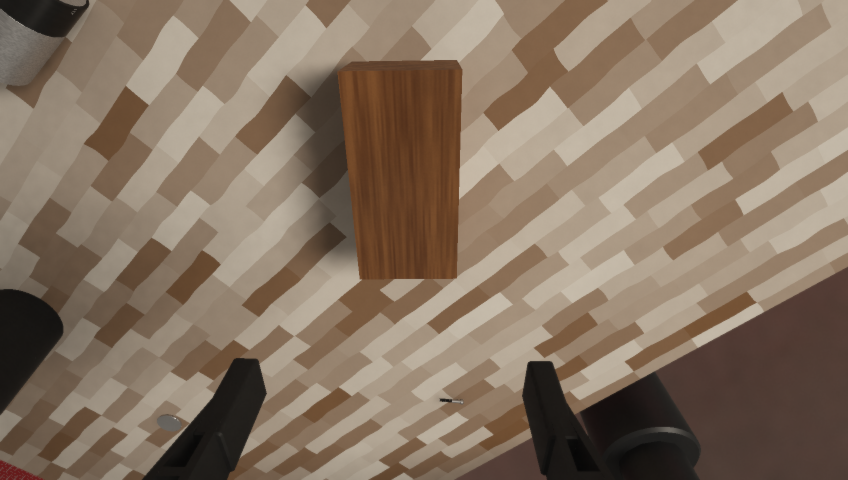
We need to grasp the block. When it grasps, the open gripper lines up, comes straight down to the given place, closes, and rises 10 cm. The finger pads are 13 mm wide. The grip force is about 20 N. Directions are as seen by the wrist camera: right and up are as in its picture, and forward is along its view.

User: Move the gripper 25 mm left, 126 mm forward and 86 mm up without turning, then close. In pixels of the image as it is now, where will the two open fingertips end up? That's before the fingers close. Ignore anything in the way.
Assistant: (300, 168) and (433, 169)

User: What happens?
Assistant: A finger hits the block on the way in.

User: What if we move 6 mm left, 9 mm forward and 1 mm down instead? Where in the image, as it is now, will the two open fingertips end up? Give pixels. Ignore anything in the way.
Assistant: (256, 371) and (501, 373)

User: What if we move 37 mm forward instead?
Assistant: (298, 346) and (502, 348)
